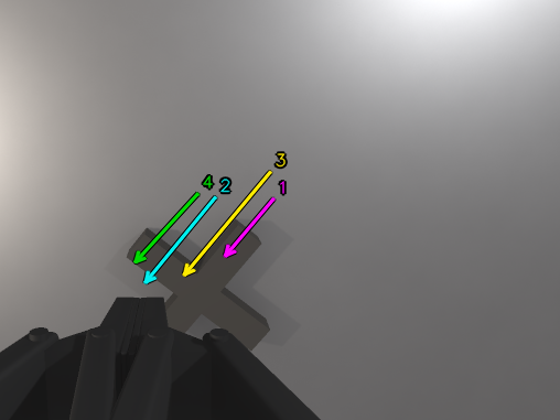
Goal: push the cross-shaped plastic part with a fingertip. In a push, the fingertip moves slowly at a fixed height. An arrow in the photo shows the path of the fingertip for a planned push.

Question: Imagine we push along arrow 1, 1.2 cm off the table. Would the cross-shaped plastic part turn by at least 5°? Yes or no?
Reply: No
